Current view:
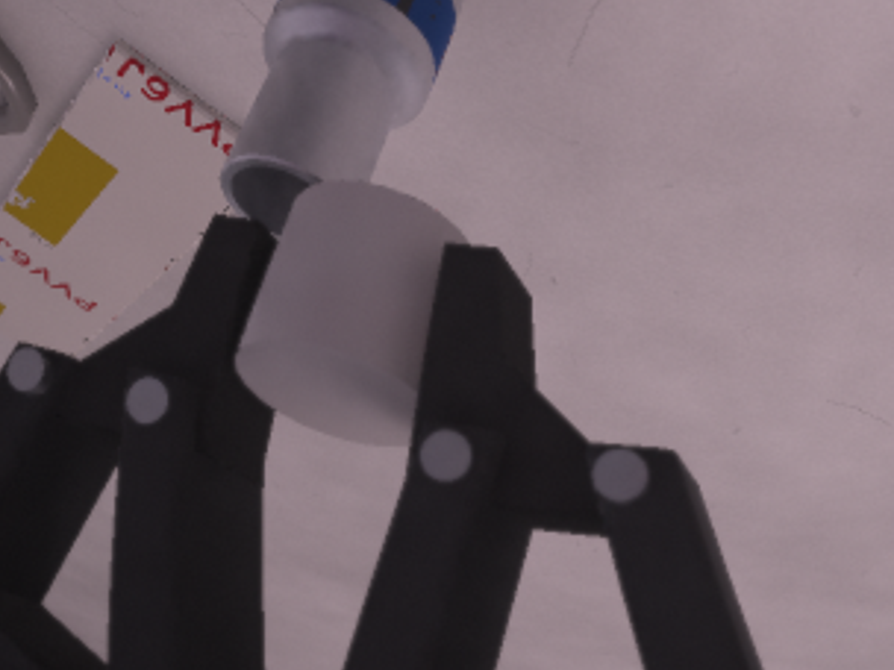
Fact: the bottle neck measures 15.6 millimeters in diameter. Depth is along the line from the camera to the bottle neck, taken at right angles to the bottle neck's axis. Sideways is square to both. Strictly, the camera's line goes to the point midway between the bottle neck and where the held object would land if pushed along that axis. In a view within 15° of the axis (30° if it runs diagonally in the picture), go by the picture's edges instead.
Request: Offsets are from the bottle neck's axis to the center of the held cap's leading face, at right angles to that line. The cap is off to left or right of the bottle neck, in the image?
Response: Right

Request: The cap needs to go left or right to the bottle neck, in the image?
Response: Left
